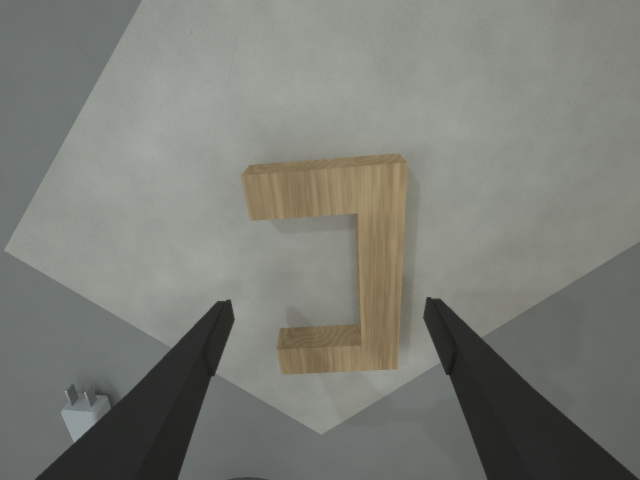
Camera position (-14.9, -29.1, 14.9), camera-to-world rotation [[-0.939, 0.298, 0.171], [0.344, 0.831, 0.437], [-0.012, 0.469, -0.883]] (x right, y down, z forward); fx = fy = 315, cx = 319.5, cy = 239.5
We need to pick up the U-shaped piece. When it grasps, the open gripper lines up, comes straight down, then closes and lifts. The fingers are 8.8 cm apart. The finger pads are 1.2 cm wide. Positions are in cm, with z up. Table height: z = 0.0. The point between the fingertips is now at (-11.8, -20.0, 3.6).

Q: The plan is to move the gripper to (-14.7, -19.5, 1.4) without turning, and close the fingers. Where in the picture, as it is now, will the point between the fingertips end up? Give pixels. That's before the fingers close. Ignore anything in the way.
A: (384, 273)

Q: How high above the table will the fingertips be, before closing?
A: 1.4 cm

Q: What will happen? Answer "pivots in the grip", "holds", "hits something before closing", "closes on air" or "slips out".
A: holds

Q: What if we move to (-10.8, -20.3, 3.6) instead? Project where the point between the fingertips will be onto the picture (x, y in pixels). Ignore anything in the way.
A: (305, 309)

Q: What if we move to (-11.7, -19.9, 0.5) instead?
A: (326, 274)

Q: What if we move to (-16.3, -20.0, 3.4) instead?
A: (424, 278)

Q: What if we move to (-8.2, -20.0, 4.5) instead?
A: (252, 343)

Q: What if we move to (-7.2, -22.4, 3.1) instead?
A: (217, 288)

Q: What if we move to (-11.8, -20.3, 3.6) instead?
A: (326, 303)

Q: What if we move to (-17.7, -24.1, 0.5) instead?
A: (418, 164)
